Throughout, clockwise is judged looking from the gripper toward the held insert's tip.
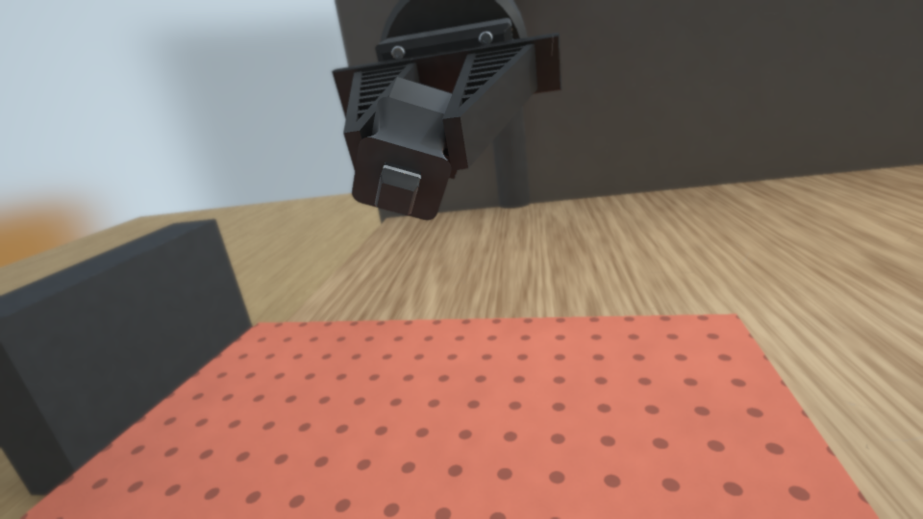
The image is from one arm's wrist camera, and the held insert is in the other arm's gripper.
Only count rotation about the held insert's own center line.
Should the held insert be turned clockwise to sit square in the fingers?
yes
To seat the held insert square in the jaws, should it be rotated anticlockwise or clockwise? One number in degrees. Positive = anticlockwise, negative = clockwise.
-26
